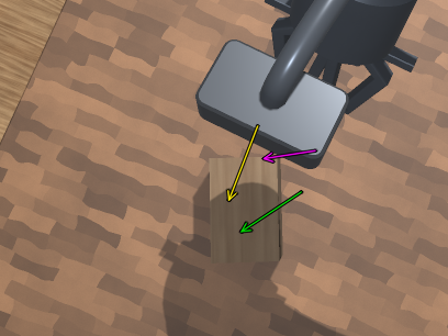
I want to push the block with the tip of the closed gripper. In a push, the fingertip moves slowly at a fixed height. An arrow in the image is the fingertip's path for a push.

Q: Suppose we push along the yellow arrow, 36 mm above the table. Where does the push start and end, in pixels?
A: From (257, 125) to (229, 200)

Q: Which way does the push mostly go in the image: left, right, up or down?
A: down

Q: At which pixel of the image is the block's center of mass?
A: (247, 207)

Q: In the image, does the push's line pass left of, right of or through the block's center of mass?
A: Left of it

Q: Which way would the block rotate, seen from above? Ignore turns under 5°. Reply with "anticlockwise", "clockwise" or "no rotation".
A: anticlockwise
